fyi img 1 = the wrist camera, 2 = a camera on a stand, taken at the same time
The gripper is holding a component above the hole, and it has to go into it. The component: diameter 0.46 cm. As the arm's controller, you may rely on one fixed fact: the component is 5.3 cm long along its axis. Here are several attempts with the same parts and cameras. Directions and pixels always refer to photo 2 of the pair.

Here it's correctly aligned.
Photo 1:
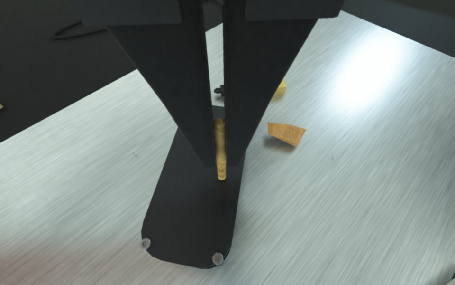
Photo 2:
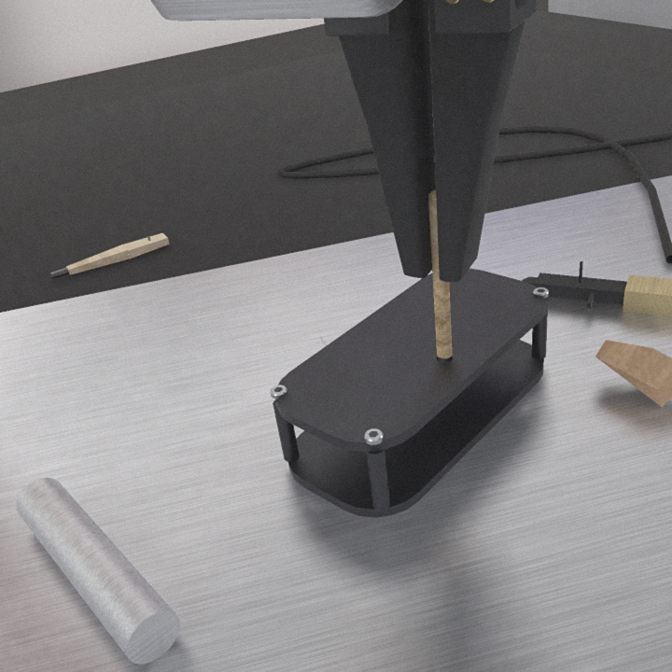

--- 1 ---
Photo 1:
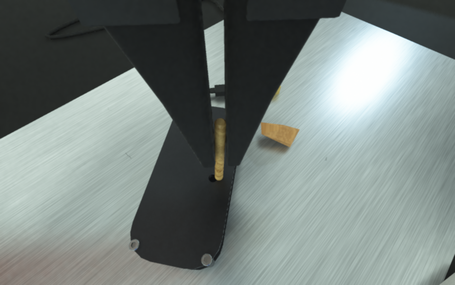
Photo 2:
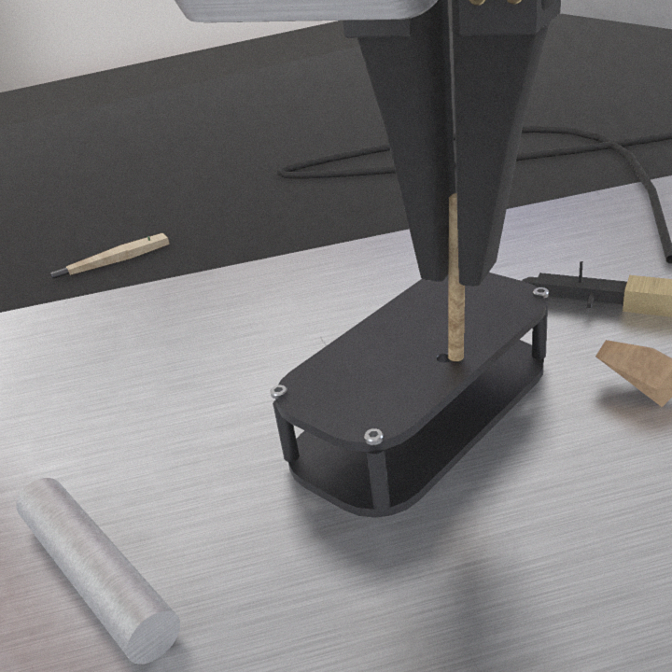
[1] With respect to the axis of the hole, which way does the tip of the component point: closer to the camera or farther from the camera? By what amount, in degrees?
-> Farther, 1 degree
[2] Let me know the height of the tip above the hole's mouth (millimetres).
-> 0.2 mm
